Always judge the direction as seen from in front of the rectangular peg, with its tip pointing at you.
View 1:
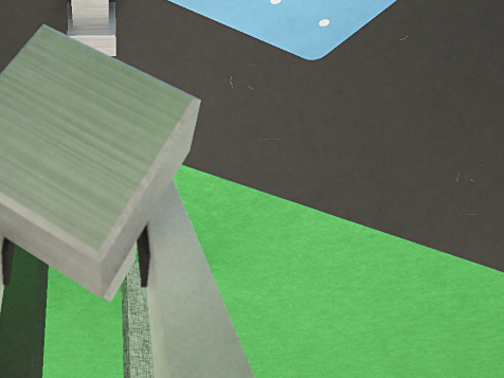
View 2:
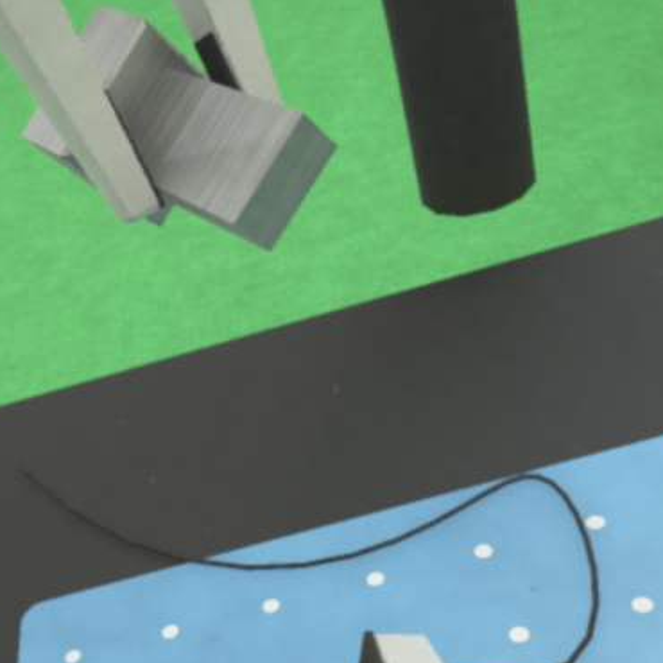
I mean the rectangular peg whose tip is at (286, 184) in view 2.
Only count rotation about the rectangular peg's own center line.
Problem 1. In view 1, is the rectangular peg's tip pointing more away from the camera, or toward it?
Away

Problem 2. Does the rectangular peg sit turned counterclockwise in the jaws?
Yes
